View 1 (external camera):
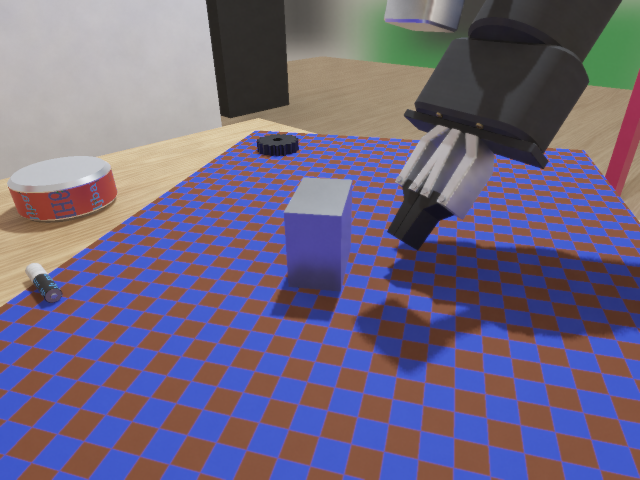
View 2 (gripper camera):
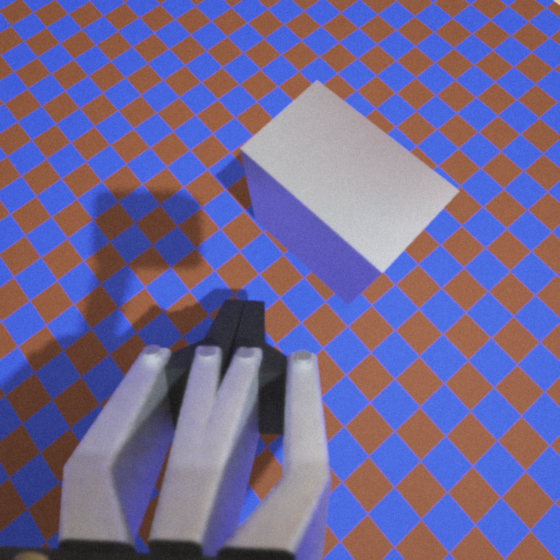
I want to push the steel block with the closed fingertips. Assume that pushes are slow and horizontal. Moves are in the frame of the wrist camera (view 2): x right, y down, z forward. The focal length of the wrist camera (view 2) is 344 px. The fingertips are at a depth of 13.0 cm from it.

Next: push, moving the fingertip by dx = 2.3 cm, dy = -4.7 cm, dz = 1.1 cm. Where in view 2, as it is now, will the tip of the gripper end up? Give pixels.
(305, 206)

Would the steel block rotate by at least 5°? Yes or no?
Yes

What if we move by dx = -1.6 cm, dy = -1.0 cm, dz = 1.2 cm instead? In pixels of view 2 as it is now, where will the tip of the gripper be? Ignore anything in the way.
(209, 298)
